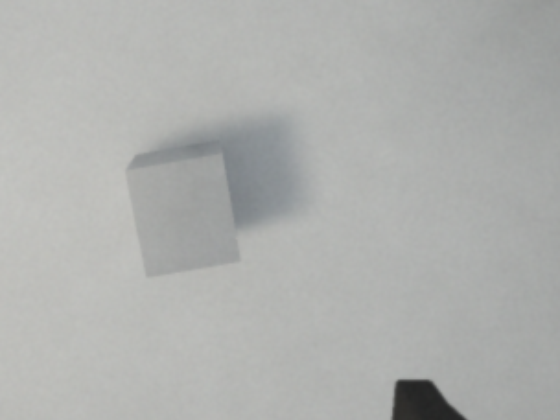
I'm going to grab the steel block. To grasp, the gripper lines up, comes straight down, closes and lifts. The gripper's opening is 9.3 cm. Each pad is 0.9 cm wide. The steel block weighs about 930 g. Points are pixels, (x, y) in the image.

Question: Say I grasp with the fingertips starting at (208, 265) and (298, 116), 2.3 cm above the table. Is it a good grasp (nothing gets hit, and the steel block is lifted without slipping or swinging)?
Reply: No.
